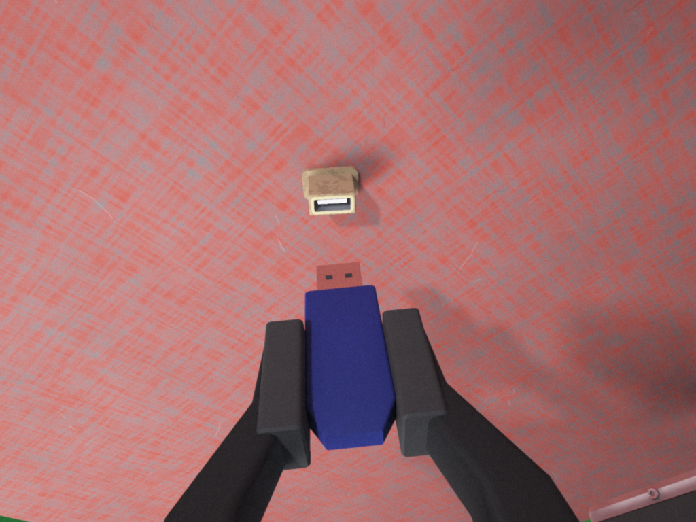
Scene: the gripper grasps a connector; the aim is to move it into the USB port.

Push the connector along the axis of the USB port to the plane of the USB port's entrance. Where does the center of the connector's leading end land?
(332, 205)

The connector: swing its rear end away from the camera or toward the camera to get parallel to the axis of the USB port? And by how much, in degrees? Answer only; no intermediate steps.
Away, 3 degrees

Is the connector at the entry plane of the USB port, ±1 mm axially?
No

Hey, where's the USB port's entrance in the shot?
(332, 204)

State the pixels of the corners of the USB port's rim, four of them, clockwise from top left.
(313, 199), (350, 197), (351, 210), (314, 212)

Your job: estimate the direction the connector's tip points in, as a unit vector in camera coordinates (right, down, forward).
[-0.08, -0.61, 0.79]

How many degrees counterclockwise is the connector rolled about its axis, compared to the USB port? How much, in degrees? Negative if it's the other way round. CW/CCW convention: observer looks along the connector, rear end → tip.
+2

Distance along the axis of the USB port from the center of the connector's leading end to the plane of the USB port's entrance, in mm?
33 mm

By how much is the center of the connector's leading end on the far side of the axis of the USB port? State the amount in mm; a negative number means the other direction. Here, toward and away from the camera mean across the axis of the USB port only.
0

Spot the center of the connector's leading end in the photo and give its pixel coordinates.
(338, 269)
